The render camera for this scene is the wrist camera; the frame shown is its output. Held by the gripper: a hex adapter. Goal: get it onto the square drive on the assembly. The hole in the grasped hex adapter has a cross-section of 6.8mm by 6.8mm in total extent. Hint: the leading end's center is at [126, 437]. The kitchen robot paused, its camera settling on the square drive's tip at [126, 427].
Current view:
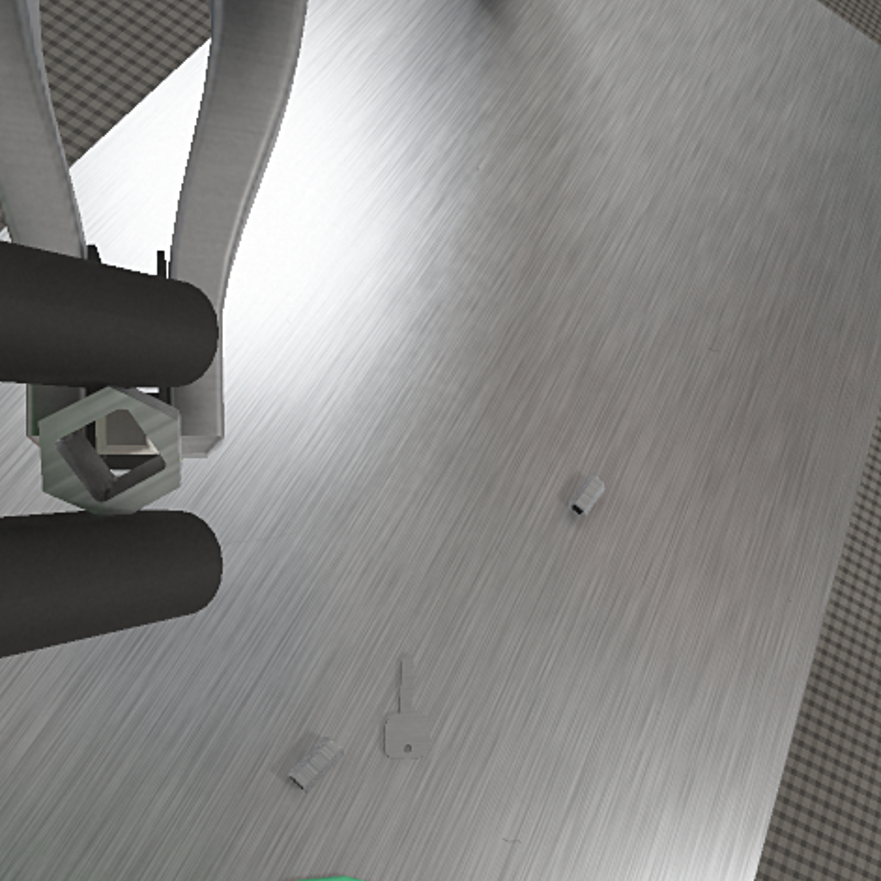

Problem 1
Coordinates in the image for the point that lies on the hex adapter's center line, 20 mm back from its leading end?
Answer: [113, 452]
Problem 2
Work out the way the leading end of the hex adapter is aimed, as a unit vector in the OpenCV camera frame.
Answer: [-0.45, -0.11, 0.88]
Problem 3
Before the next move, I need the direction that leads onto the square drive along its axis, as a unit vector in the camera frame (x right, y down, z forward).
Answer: [-0.46, -0.03, 0.89]
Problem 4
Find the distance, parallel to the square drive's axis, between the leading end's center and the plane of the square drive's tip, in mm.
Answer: Unclear when looking along the axis: about 0 to 4 mm. A side view would settle it.
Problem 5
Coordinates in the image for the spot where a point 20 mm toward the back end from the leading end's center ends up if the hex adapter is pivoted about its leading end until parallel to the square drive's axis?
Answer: [113, 435]
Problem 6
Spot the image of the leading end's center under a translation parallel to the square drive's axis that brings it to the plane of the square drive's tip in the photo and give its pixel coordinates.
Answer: [128, 438]
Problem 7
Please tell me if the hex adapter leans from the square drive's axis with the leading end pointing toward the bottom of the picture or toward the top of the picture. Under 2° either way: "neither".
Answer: Up
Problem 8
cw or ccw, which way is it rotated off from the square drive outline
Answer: ccw
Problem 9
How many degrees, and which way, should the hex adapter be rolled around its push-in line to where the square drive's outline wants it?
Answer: 31° clockwise.
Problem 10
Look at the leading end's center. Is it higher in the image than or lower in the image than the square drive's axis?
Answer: Lower
